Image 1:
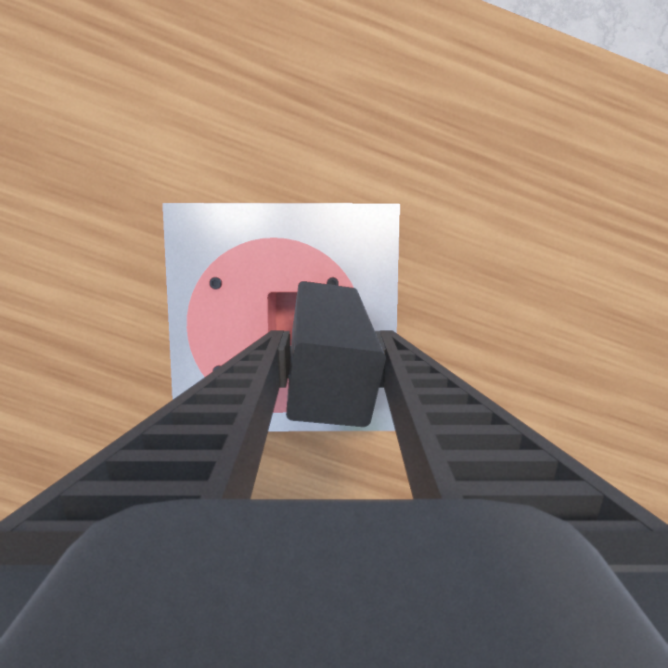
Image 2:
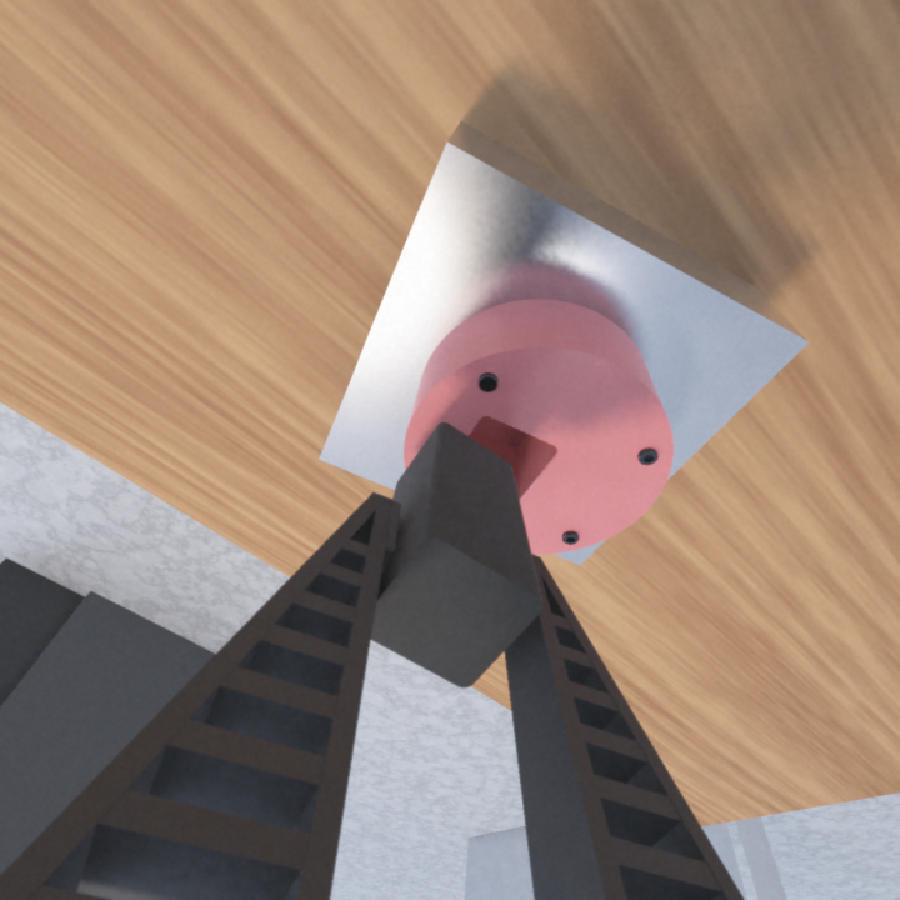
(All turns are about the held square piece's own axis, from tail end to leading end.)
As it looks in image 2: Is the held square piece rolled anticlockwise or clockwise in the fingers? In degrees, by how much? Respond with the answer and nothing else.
Clockwise, 8.9°
